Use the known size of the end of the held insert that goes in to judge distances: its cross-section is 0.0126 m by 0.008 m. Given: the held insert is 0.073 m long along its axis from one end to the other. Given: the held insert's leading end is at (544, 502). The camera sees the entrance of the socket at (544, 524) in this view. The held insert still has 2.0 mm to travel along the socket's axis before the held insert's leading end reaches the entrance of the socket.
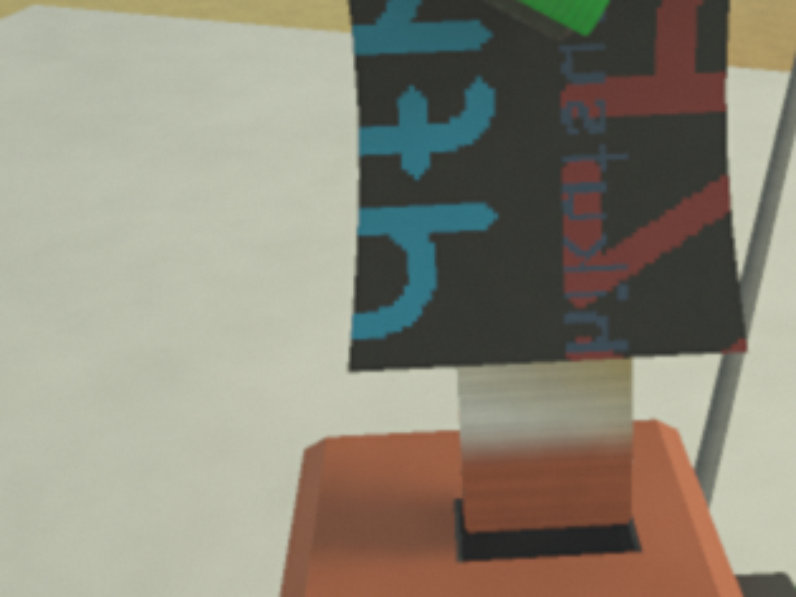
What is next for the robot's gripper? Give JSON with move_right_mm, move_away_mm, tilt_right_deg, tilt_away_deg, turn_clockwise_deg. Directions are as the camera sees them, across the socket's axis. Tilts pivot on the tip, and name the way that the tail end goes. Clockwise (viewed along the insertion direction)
{"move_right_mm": 0.0, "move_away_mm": 0.0, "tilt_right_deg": 0, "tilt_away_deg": 0, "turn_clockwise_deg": 0}
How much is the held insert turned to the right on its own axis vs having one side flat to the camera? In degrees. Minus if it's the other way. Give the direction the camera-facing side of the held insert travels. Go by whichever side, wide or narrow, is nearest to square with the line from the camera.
4
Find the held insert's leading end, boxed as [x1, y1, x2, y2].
[466, 474, 627, 532]
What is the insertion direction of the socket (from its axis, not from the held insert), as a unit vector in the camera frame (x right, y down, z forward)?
[0.03, 0.92, 0.39]
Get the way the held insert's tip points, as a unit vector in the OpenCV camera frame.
[0.03, 0.92, 0.39]
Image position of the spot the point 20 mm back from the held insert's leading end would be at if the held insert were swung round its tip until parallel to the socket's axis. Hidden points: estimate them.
(539, 261)
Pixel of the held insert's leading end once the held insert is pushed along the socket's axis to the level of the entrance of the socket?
(544, 524)
